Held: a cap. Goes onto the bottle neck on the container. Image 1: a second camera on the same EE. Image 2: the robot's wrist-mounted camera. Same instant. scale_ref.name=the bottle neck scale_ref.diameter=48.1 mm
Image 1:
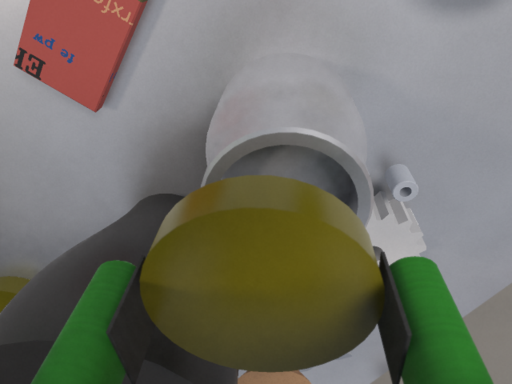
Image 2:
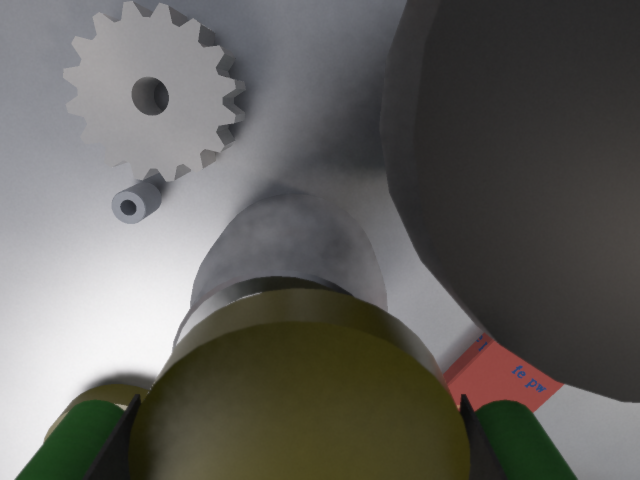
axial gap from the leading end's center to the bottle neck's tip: 1.90 cm
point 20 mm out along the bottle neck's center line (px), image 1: [285, 260]
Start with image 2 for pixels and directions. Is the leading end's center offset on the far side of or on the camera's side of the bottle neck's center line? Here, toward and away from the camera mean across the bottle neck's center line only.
camera's side
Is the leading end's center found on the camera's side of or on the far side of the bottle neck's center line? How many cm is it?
0.34 cm to the camera's side
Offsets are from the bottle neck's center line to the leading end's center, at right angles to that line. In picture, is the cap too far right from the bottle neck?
Yes
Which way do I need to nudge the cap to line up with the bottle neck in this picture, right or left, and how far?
Left, 5.2 mm
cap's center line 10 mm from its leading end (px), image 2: [299, 467]
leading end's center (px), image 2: [302, 423]
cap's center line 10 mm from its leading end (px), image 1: [260, 300]
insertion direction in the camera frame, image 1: [0.07, -0.56, 0.83]
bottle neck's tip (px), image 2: [280, 374]
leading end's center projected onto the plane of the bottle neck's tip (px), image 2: [305, 363]
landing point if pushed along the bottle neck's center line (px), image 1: [266, 217]
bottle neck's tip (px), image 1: [285, 209]
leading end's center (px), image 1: [262, 266]
